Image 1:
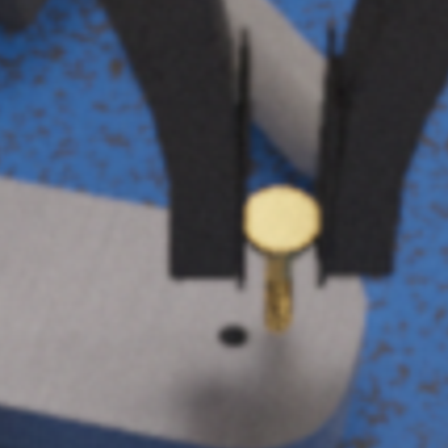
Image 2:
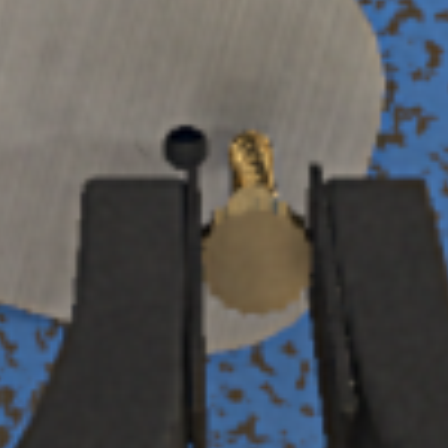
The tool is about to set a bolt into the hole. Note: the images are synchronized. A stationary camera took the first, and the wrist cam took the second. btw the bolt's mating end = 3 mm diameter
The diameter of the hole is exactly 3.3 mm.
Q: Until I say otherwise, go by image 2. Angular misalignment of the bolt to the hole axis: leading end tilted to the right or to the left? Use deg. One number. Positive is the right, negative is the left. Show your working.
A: Leading end at [250, 149]
10 mm back along its center line: [253, 209]
If it were straight, that would be at [255, 190]
The difference has a component of 3.4 px to the left
At about 15.46 px/mm, that's 3.4 / 15.46 = 0.2 mm
Its back end leans asin(0.2 / 10) = 1° that way, so its leading end points to the right
=> +1
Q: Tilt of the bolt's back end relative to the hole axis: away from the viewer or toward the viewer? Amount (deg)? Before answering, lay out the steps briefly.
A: Leading end at [250, 149]
10 mm back along its center line: [253, 209]
If it were straight, that would be at [255, 190]
The difference has a component of 19.3 px away from the viewer
At about 15.12 px/mm, that's 19.3 / 15.12 = 1.3 mm
Its back end leans asin(1.3 / 10) = 7° that way, so its leading end points toward the viewer
=> away, 7°
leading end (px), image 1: [277, 321]
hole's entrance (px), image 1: [233, 336]
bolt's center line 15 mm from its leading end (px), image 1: [280, 236]
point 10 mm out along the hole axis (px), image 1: [234, 270]
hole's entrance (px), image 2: [185, 148]
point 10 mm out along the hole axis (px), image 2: [186, 188]
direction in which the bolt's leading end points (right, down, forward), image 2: [0.03, -0.22, 0.98]
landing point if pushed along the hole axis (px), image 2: [249, 143]
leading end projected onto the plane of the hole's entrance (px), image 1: [277, 332]
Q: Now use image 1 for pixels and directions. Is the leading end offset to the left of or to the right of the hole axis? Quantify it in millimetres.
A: right, 4.4 mm
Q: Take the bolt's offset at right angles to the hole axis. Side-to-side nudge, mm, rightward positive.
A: -4.4 mm
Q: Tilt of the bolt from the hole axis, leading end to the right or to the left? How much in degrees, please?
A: 0°
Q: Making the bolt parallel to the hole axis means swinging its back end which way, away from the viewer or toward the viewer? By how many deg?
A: away, 7°
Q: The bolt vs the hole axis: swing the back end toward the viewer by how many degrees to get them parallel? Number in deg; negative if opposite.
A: -7
